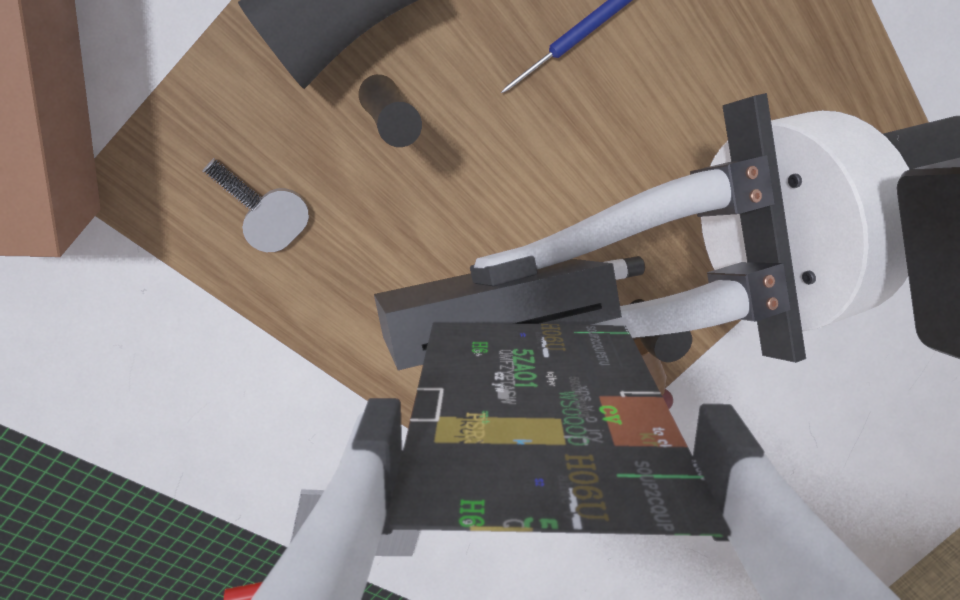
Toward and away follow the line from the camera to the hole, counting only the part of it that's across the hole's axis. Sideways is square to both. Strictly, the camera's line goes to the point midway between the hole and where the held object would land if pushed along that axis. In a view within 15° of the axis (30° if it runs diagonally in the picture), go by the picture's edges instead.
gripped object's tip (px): (529, 325)
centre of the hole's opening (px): (514, 326)
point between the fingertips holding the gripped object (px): (547, 443)
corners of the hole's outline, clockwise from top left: (423, 344), (599, 303), (600, 309), (424, 350)
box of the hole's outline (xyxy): [423, 303, 600, 350]
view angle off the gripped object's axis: 22 deg
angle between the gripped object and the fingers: 0 deg
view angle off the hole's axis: 17 deg
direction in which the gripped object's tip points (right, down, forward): [0.02, -0.34, 0.94]
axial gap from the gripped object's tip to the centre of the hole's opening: 7.3 mm
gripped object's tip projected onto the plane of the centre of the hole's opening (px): (521, 321)
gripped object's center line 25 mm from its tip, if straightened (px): (558, 339)
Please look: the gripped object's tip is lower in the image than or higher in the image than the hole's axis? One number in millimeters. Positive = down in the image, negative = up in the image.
-2.1
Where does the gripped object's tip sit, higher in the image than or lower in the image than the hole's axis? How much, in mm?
2.1 mm higher
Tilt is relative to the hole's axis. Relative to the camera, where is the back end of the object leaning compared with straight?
Toward the camera
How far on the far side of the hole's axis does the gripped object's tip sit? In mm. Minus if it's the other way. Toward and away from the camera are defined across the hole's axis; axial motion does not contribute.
1.4
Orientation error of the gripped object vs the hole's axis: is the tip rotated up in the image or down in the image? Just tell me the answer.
up
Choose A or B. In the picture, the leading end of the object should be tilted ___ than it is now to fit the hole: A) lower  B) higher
A
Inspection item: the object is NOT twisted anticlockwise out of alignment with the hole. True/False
True
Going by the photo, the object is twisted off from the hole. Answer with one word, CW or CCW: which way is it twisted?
CW
